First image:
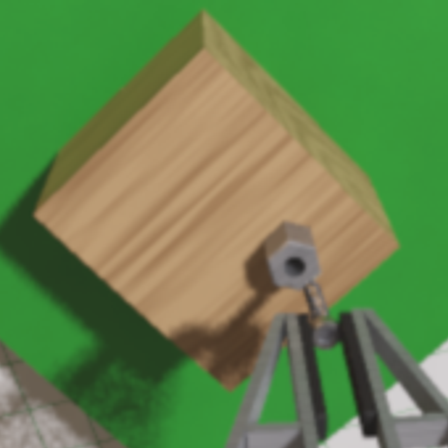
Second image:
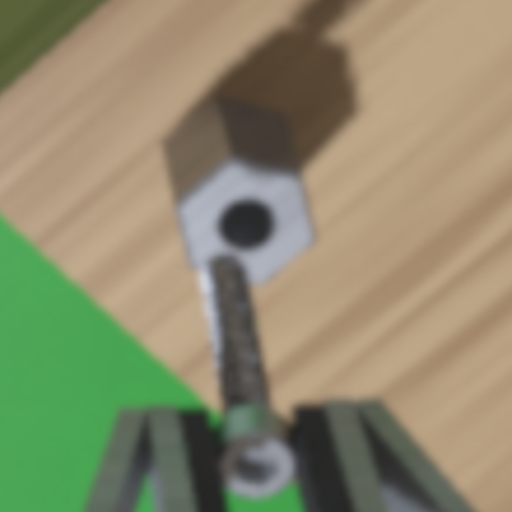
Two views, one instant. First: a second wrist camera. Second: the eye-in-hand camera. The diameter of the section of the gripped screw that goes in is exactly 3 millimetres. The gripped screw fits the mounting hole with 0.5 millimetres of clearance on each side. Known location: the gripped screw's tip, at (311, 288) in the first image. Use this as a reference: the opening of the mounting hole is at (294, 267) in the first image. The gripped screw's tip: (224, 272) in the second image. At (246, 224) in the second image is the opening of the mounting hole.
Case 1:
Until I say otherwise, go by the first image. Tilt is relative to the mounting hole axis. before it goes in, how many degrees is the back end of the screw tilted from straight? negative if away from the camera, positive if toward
+4°
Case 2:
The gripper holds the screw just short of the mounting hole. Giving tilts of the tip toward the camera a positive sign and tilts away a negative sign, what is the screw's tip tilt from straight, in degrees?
-4°
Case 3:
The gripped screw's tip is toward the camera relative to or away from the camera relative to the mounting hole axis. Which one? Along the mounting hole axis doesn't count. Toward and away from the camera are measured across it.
away
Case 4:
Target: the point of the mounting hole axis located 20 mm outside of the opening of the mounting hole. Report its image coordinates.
(305, 319)
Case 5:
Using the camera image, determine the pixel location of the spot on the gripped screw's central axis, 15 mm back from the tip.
(322, 323)
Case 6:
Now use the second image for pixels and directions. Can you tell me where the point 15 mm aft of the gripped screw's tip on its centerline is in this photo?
(248, 414)
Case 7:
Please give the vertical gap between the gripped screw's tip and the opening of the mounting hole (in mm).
7.6 mm
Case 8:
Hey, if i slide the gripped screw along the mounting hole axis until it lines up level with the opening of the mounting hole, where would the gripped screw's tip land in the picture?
(212, 215)
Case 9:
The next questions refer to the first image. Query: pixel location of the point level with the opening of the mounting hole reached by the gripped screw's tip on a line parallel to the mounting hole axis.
(307, 270)
